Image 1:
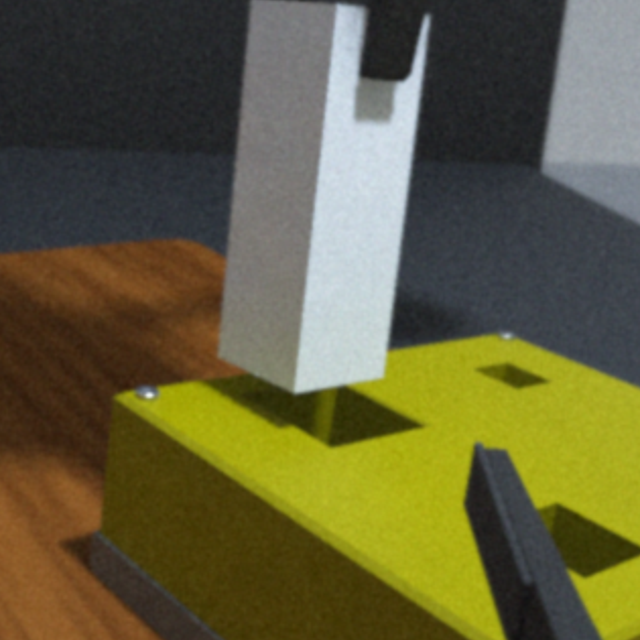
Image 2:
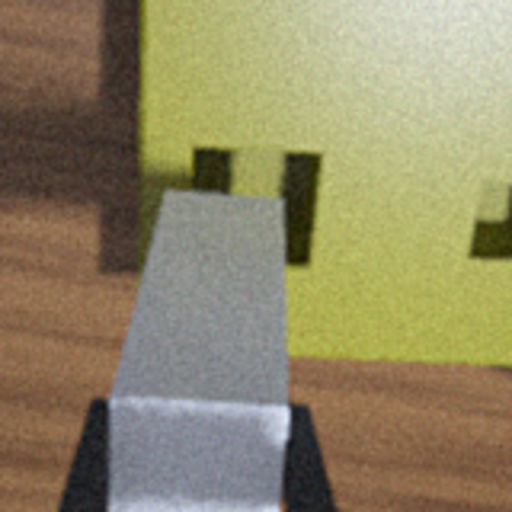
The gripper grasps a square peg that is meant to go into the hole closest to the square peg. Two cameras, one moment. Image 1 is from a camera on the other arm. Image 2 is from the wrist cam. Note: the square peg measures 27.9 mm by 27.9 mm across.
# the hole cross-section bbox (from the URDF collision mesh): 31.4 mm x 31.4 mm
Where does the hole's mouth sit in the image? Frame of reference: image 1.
(335, 410)

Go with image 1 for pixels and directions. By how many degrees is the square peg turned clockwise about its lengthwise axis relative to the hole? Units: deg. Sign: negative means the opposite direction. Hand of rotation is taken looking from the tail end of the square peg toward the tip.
0

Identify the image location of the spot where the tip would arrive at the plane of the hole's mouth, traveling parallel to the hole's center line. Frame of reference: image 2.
(221, 231)

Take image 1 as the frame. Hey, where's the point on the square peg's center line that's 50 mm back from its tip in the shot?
(323, 157)

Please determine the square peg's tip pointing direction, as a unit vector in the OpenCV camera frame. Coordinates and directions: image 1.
[-0.10, 0.97, 0.21]

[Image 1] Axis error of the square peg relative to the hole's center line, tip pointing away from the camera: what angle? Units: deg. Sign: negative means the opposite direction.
-2

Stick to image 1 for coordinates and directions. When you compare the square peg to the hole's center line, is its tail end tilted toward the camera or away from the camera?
Away

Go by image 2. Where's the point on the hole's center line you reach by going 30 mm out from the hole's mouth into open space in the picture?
(257, 264)

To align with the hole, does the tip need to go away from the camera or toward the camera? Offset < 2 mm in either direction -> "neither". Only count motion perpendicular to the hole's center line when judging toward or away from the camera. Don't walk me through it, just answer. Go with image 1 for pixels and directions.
neither

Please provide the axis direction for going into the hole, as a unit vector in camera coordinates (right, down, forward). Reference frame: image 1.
[-0.13, 0.96, 0.25]

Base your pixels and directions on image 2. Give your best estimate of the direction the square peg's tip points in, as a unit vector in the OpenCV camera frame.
[0.03, -0.45, 0.89]

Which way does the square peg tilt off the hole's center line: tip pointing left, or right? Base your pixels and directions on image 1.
Right

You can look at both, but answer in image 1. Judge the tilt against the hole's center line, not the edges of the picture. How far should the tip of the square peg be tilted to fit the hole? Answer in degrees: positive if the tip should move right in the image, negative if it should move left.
-2°

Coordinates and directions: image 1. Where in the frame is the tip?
(299, 367)

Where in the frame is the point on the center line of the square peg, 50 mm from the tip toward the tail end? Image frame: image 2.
(208, 358)

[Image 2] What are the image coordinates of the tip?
(221, 247)

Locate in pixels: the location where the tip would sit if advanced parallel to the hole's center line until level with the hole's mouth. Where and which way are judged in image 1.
(294, 402)

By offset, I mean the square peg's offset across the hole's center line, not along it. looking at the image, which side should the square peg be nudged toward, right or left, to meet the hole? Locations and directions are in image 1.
right

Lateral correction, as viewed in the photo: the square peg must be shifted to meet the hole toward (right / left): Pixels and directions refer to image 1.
Right

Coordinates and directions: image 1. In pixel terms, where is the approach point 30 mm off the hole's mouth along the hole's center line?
(354, 289)

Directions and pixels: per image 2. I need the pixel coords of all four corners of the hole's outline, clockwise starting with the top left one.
(192, 147), (321, 154), (309, 268), (188, 262)

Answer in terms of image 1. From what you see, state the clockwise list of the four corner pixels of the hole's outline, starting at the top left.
(243, 395), (338, 378), (428, 425), (331, 446)

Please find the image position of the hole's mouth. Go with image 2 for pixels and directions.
(252, 210)

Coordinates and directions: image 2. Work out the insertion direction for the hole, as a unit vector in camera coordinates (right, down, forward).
[-0.02, -0.45, 0.89]

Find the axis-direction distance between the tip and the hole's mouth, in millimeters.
9.0 mm

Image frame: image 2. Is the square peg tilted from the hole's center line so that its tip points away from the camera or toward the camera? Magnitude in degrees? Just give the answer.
0°
